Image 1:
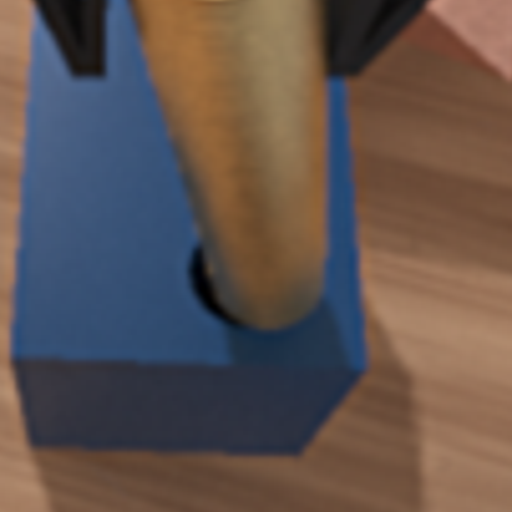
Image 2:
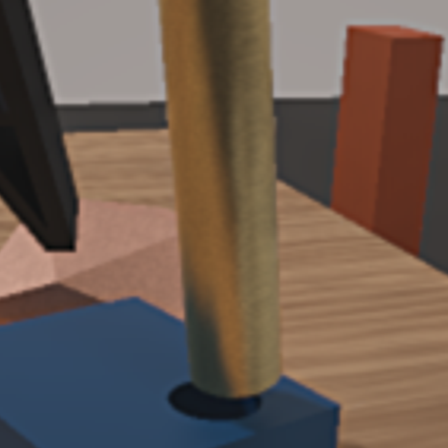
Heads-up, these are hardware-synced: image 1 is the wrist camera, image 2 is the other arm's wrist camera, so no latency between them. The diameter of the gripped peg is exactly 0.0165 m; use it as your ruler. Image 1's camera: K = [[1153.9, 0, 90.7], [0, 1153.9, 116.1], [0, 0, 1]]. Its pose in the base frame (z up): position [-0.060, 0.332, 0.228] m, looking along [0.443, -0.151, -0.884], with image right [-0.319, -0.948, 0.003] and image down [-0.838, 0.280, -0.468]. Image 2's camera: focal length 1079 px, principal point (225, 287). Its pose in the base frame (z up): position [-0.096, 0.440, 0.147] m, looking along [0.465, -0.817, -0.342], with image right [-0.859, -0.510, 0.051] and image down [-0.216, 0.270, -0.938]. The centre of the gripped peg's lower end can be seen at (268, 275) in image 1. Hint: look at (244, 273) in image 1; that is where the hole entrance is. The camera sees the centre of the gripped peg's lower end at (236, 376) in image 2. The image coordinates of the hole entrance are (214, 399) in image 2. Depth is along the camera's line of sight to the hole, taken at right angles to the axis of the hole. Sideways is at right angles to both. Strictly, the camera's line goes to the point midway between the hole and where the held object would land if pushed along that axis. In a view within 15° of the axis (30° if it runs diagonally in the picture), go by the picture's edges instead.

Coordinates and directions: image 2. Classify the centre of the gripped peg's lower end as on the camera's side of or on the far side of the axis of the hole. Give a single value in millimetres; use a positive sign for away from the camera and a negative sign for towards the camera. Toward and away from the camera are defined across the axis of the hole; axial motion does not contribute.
0
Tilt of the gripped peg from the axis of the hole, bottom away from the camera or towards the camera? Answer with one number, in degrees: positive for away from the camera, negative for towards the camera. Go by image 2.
9.3
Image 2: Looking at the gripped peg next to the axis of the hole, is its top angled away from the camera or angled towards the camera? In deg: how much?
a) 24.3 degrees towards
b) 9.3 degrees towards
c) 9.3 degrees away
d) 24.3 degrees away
b
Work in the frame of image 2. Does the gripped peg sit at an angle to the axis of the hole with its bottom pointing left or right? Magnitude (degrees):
Right, 5.7 degrees
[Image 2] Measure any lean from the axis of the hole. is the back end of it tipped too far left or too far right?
left
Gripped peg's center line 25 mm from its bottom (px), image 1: (260, 219)
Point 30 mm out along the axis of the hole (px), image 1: (272, 192)
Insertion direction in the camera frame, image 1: [0.00, 0.47, 0.88]
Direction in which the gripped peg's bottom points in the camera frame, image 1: [0.18, 0.41, 0.89]
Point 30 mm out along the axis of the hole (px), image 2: (223, 239)
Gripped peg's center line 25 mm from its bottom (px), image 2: (228, 251)
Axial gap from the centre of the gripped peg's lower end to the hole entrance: 5 mm
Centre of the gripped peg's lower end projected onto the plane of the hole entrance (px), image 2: (234, 399)
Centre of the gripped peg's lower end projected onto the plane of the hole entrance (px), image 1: (264, 286)
